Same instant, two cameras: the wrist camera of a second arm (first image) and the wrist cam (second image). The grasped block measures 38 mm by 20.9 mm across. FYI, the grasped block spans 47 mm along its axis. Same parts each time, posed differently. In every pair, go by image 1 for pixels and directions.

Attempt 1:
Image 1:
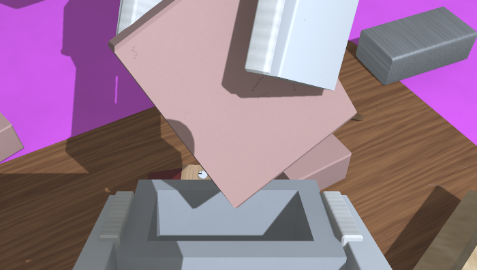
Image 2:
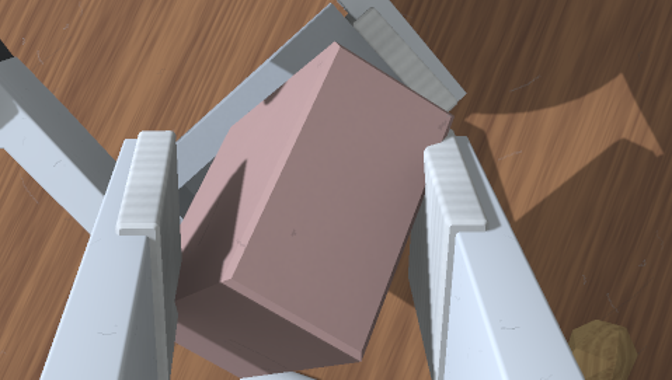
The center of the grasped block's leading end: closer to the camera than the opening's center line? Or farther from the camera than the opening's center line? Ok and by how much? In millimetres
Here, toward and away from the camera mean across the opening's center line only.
Farther, 1.4 mm
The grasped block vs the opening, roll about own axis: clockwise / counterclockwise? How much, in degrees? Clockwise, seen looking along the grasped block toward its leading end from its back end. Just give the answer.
Counterclockwise, 18°
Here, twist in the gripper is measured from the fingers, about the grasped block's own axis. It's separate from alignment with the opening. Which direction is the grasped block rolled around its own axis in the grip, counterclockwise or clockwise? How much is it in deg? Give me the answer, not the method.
Clockwise, 26°

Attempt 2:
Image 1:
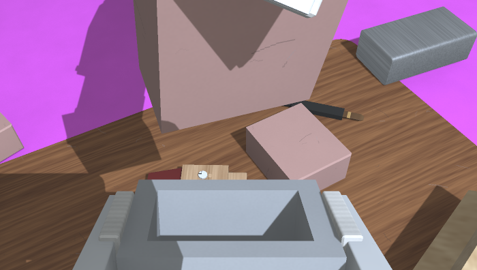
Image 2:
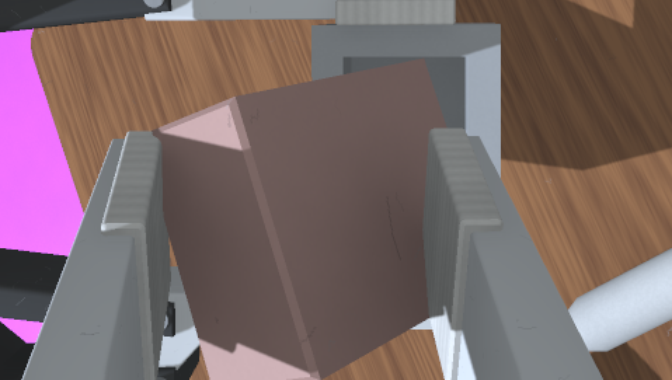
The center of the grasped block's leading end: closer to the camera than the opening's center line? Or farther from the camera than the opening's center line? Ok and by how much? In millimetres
Farther, 2.5 mm
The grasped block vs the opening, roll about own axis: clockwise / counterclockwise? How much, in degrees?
Counterclockwise, 20°
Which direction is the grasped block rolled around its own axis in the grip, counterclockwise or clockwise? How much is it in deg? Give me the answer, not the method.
Counterclockwise, 23°

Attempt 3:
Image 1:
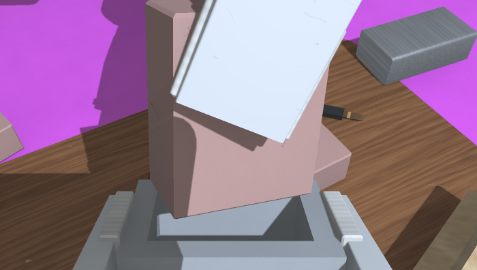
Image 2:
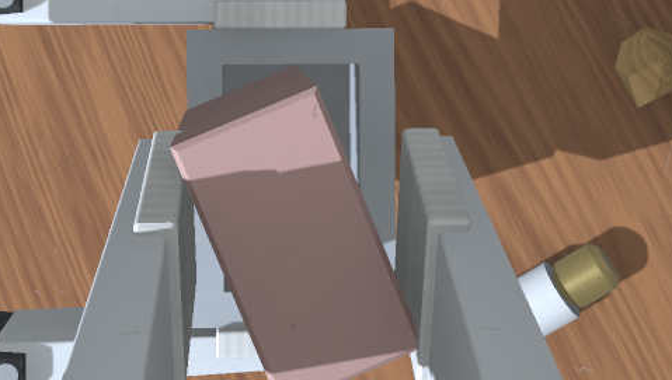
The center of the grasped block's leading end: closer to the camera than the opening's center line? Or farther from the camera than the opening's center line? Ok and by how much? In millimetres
Closer, 2.4 mm
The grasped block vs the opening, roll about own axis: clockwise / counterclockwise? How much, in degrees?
Counterclockwise, 22°
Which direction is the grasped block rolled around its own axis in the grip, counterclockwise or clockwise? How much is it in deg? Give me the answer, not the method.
Counterclockwise, 22°
